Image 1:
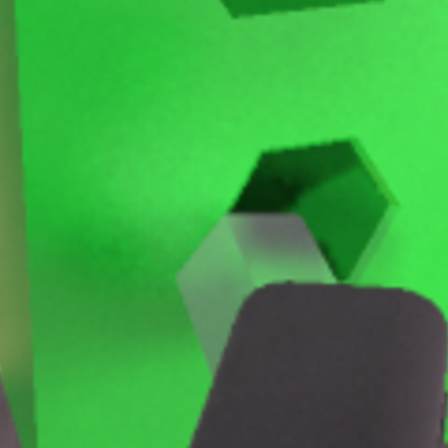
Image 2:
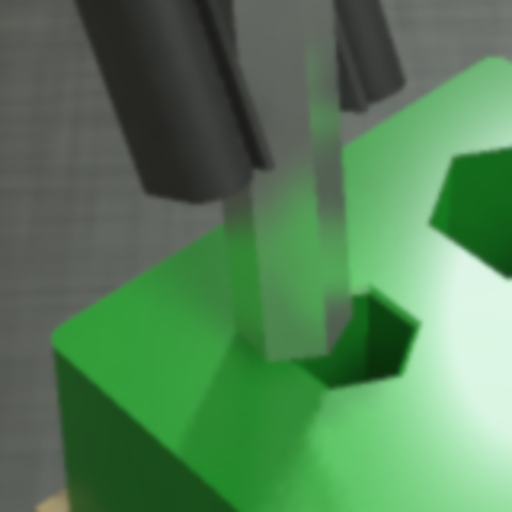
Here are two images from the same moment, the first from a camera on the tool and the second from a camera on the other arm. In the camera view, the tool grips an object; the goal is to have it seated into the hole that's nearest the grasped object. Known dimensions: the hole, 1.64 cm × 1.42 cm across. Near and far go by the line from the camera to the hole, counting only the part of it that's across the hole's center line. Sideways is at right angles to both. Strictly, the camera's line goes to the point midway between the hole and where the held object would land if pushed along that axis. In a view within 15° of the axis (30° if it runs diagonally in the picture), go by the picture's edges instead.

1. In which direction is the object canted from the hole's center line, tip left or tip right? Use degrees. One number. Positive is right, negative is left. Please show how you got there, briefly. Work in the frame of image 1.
Tip at (251, 274)
10 mm back along its center line: (278, 332)
If it were straight, that would be at (285, 328)
The difference has a component of 8.5 px left
At about 12.07 px/mm, that's 8.5 / 12.07 = 0.7 mm
Its rear end leans asin(0.7 / 10) = 4° that way, so its tip points right
Final answer: 4
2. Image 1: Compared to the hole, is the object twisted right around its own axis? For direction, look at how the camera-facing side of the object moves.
yes
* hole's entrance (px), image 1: (308, 221)
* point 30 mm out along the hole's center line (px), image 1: (436, 396)
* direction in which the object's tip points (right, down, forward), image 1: [-0.31, -0.31, 0.90]
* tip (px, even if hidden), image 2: (294, 324)
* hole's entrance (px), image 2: (350, 335)
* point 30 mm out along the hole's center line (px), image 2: (355, 146)
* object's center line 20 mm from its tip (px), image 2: (283, 197)
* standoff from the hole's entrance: 0.6 mm
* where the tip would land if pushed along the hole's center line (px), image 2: (294, 327)
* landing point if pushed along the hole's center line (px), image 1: (249, 271)
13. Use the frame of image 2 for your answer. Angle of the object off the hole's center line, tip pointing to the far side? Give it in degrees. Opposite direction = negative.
-2
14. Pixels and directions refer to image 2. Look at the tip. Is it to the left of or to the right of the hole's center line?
left
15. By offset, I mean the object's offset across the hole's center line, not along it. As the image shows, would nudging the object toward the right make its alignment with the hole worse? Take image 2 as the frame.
No
